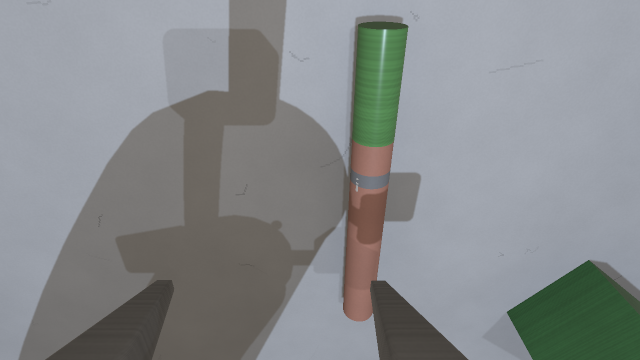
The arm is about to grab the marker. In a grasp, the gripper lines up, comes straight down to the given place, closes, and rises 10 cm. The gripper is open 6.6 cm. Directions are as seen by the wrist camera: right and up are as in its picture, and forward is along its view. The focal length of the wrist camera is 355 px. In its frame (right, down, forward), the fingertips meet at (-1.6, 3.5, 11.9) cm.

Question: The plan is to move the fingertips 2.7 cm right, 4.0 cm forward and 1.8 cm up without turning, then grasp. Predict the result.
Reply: It's held firmly, and lifts cleanly.

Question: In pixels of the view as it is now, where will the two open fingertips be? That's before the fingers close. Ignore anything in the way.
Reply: (271, 216) and (418, 217)

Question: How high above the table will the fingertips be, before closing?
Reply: 0.6 cm

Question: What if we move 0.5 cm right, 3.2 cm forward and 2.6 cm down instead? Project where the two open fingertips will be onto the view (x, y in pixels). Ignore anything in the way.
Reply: (216, 324) and (372, 324)

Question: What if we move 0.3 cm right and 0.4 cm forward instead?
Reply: (186, 281) and (377, 281)
